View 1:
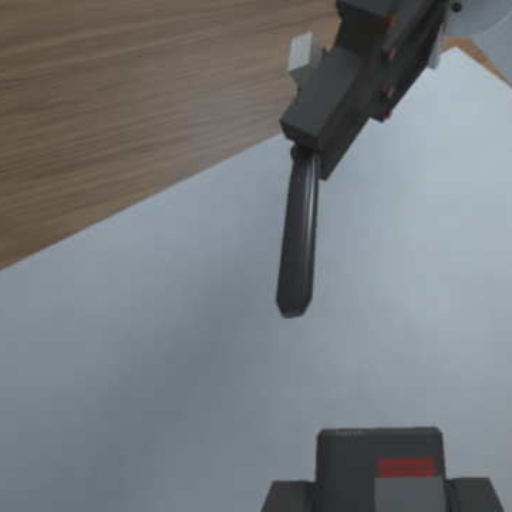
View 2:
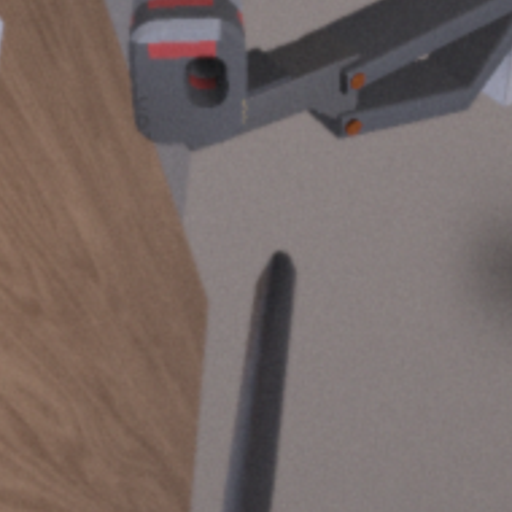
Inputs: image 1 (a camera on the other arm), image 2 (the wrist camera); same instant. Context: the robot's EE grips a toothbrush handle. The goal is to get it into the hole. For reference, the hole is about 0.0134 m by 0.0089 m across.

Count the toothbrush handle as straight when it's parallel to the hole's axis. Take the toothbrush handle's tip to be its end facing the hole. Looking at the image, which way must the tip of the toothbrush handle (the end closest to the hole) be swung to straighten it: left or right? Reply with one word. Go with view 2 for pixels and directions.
left

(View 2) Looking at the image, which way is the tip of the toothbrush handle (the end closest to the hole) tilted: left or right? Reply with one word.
right

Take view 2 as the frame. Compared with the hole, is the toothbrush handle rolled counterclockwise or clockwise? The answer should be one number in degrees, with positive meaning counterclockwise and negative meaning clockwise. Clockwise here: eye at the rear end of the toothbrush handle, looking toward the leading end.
-22

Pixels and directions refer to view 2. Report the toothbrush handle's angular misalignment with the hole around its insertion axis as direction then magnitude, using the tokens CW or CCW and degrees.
CW 22

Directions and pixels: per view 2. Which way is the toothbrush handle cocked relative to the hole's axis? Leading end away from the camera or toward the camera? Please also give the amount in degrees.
0 degrees

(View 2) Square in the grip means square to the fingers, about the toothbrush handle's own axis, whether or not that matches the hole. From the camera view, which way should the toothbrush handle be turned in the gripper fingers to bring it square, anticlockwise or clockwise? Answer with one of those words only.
anticlockwise

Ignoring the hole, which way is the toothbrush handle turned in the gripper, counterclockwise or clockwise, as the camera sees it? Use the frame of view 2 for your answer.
It's turned clockwise in the gripper.

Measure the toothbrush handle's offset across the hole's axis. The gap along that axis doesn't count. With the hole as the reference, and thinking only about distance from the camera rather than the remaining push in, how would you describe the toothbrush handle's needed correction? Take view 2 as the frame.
Closer to the camera

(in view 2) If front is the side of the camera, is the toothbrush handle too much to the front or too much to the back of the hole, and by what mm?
Too much to the back, 24.0 mm.
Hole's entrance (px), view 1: (385, 427)
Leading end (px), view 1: (292, 314)
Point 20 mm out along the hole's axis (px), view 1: (383, 344)
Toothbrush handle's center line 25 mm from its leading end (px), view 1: (299, 233)
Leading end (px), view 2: (278, 261)
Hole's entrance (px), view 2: (206, 81)
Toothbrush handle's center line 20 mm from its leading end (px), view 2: (266, 353)
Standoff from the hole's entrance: 25.9 mm
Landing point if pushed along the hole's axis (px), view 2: (267, 167)
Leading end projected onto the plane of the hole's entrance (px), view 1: (285, 429)
